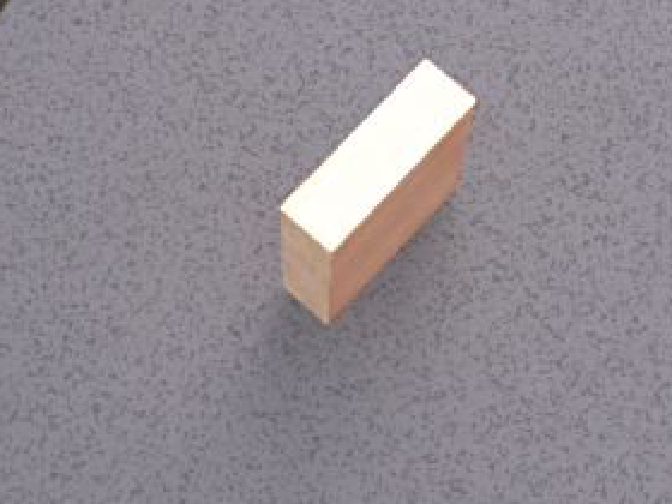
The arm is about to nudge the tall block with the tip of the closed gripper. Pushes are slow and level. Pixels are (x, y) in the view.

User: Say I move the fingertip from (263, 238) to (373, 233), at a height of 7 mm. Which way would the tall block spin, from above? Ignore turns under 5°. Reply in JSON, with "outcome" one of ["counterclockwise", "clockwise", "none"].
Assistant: {"outcome": "counterclockwise"}
